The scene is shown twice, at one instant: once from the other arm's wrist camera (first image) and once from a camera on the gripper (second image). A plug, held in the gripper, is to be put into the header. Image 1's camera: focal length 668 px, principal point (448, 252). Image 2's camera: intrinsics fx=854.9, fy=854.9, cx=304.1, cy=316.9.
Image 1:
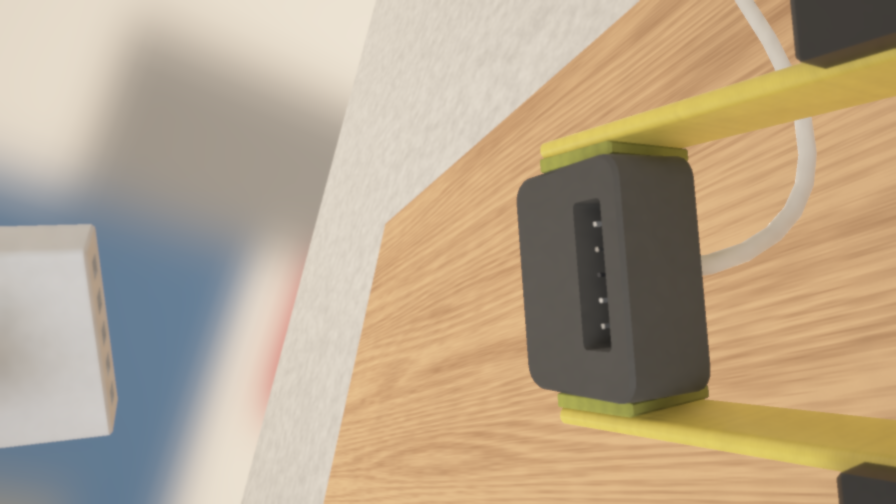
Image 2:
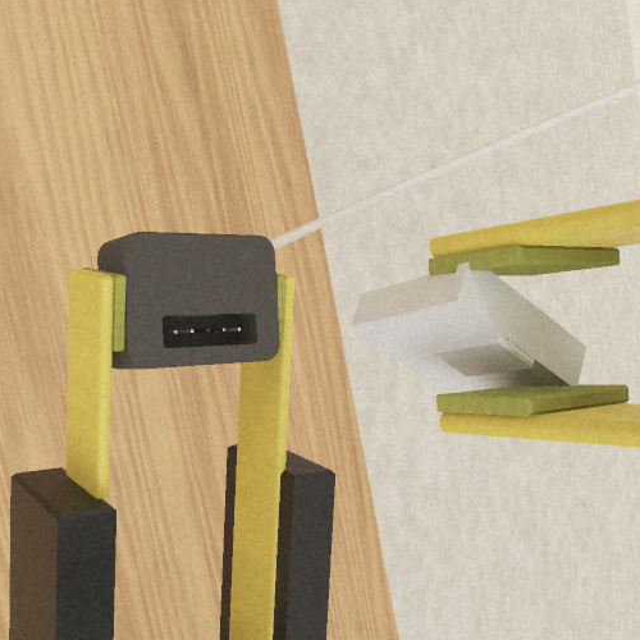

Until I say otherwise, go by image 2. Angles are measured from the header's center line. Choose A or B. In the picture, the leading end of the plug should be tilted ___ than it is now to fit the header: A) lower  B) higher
B

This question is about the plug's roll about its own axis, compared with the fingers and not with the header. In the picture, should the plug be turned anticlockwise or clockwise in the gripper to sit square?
anticlockwise

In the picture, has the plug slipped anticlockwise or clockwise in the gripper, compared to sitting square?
clockwise

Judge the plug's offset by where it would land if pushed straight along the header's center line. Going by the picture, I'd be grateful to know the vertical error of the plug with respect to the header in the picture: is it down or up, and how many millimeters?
Down, 5.6 mm

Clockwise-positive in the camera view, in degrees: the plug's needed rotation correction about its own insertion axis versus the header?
-32°

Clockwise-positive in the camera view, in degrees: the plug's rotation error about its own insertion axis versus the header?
32°

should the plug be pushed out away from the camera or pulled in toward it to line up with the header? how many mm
pushed out away from the camera, 3.1 mm

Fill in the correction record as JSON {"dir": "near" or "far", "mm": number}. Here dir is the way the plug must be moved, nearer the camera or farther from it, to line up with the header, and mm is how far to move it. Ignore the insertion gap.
{"dir": "far", "mm": 3.1}

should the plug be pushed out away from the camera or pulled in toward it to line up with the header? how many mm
pushed out away from the camera, 3.1 mm
